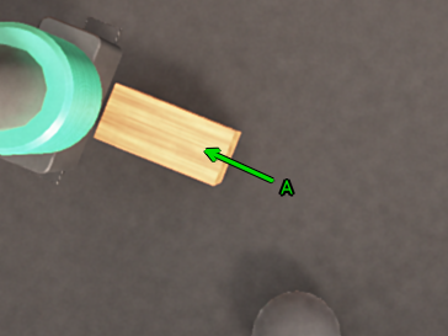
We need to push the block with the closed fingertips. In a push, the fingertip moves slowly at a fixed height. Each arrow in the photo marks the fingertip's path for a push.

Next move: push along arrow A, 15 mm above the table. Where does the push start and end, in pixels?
From (271, 180) to (207, 151)

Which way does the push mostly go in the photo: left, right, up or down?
left

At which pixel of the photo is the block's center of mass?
(170, 134)

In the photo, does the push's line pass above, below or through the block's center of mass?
Through it

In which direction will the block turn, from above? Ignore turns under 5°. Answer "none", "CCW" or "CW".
none
